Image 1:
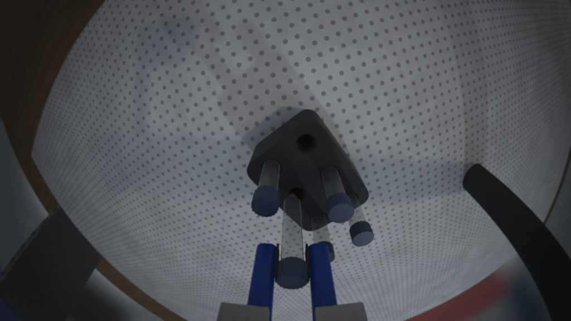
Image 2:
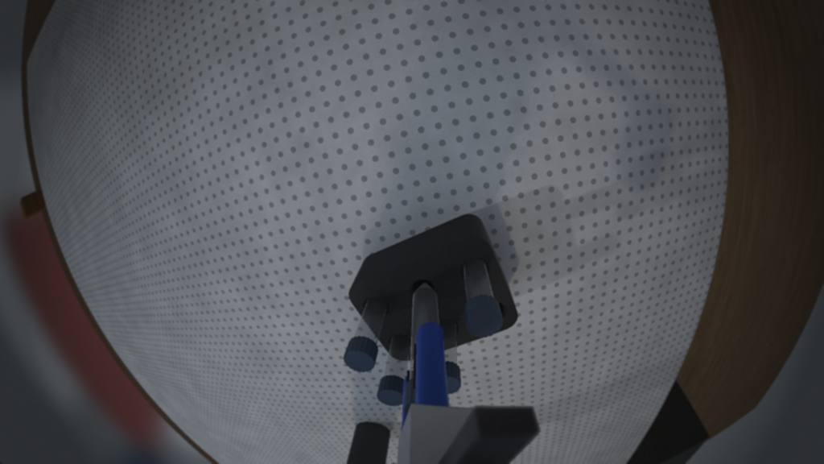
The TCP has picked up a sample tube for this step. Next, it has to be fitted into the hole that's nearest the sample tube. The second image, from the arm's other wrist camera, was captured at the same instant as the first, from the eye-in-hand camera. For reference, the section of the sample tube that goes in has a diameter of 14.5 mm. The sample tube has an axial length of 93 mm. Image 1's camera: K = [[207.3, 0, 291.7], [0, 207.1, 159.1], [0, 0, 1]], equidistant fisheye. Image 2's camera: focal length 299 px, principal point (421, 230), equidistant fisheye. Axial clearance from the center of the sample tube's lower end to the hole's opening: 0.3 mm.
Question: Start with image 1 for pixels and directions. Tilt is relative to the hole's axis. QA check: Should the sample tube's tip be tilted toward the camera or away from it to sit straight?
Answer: The tip should be tilted 4° toward the camera.

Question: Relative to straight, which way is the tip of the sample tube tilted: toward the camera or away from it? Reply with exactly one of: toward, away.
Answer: away
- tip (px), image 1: (292, 195)
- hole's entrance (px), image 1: (296, 195)
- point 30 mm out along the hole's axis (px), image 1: (297, 217)
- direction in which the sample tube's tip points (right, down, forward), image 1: [0.00, -0.39, 0.92]
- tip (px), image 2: (424, 285)
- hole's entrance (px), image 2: (423, 290)
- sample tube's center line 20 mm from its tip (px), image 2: (425, 304)
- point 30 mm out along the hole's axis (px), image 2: (420, 319)
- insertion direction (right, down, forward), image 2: [0.06, -0.38, 0.92]
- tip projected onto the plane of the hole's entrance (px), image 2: (424, 285)
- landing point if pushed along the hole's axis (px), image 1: (292, 195)

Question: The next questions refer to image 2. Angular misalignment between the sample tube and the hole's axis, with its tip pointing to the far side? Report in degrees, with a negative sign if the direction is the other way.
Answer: 0
